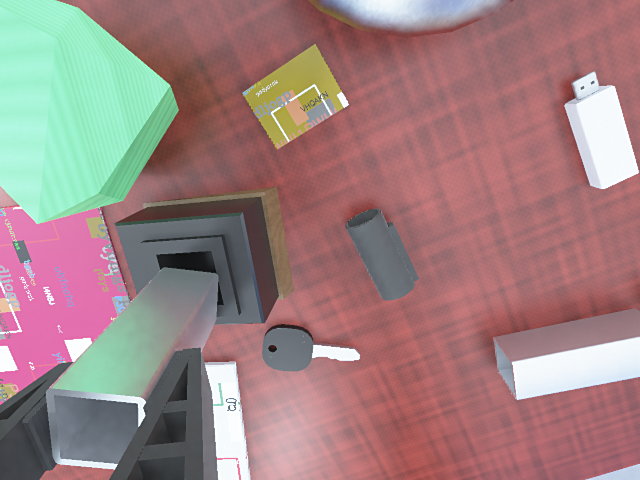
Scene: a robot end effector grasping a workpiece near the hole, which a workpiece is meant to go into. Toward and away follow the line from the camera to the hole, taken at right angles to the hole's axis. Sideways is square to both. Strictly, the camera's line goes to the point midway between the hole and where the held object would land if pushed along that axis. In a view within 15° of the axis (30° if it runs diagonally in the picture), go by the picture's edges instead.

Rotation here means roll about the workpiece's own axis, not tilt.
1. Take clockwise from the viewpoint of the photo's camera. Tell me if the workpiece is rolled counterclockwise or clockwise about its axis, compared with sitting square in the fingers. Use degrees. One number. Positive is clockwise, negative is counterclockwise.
15
